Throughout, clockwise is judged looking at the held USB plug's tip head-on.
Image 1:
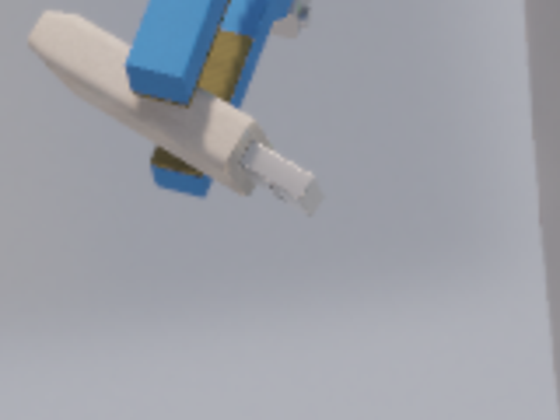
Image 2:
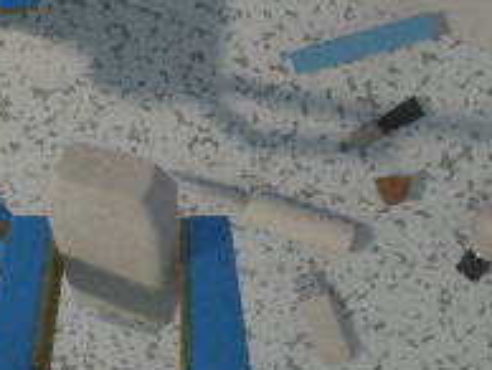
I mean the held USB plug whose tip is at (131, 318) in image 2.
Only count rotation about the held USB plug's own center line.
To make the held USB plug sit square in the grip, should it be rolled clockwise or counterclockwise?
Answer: clockwise
